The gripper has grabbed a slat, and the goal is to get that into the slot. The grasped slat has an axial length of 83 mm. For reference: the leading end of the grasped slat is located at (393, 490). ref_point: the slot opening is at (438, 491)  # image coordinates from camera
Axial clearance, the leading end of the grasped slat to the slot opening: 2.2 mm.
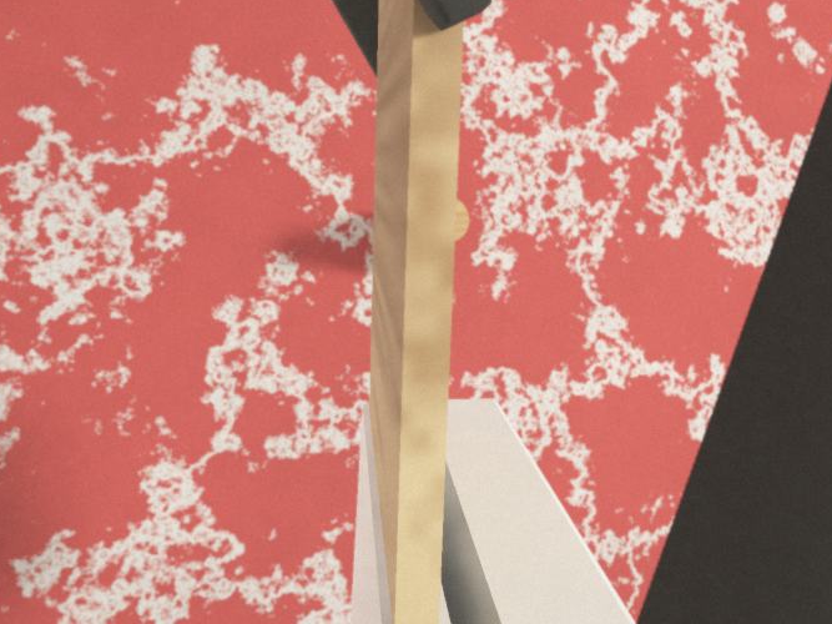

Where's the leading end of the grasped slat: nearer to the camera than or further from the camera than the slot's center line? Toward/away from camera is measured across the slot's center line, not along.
Nearer

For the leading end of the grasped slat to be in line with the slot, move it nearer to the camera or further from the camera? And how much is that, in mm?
4 mm further

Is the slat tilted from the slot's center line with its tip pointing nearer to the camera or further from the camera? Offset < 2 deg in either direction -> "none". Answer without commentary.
none

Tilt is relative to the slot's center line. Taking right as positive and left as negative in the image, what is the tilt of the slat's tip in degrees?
2°
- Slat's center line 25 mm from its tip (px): (399, 275)
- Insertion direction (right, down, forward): [-0.08, 0.99, 0.13]
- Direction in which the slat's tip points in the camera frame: [-0.05, 0.99, 0.14]
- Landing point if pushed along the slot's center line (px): (392, 508)
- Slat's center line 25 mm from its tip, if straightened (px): (407, 275)
